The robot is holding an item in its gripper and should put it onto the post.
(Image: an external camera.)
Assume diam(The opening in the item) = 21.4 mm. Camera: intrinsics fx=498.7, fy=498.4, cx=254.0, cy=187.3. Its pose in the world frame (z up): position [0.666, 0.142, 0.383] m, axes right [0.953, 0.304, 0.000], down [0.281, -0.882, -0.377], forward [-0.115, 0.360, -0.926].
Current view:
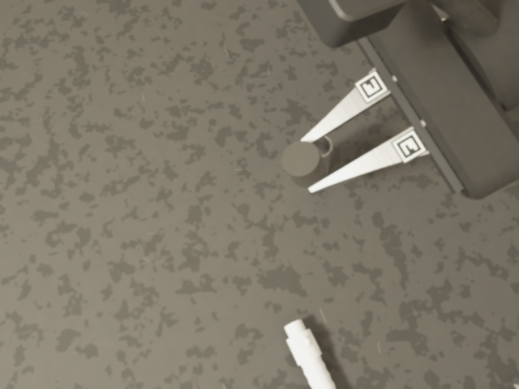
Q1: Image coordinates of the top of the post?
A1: (319, 145)
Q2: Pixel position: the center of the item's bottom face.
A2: (308, 170)
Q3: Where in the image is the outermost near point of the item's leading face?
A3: (304, 187)
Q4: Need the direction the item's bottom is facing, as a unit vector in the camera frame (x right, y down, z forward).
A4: [0.33, 0.35, 0.88]
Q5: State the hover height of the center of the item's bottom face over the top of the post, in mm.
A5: 4 mm
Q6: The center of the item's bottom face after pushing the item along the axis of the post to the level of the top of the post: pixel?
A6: (307, 173)
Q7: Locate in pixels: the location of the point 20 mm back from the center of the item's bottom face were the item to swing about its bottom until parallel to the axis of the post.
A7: (311, 158)
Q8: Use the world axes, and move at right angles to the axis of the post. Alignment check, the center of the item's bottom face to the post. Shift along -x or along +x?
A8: +x
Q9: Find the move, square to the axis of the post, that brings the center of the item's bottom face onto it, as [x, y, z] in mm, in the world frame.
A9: [2.3, 24.3, 0.0]
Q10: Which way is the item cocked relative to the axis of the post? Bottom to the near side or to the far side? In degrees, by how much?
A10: far side, 5.8°
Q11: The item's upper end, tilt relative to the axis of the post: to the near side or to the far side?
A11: near side
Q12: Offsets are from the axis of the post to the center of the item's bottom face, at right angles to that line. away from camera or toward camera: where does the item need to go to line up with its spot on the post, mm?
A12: away from camera, 24 mm
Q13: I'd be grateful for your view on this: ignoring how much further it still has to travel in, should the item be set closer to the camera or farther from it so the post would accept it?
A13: farther
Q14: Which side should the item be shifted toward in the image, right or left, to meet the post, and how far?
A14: Right, 3 mm
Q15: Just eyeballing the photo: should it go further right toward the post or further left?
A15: It should go further right.
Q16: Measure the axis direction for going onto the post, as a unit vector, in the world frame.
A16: [0.00, 0.00, -1.00]
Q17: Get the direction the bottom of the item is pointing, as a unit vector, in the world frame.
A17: [0.31, 0.11, -0.95]
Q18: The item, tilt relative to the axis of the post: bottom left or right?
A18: right
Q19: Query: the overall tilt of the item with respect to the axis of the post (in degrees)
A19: 19.1°
